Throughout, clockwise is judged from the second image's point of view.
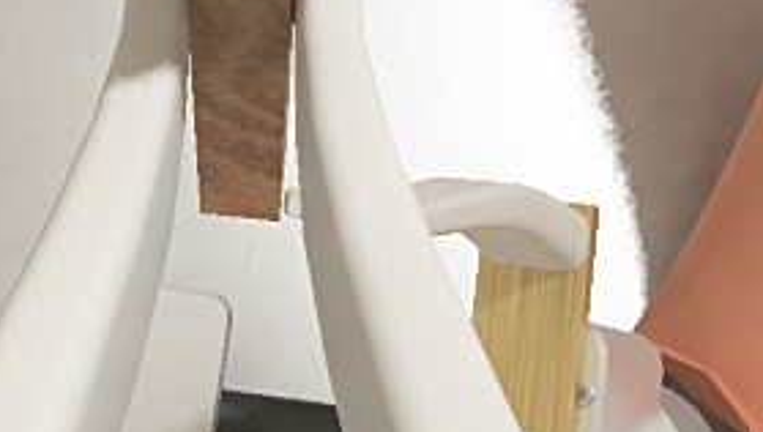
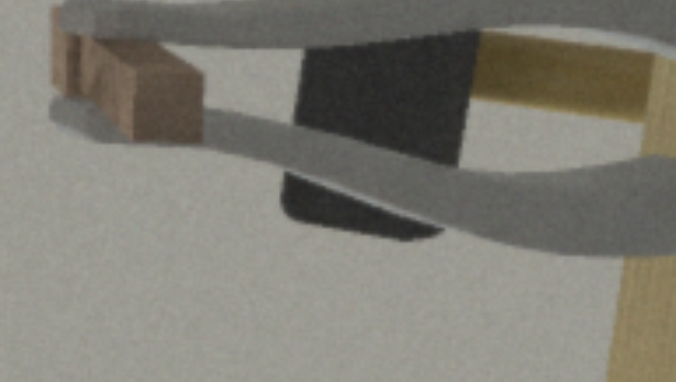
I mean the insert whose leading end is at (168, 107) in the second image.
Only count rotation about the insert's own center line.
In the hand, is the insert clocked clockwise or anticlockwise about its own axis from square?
Anticlockwise
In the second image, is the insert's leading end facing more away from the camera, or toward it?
Toward
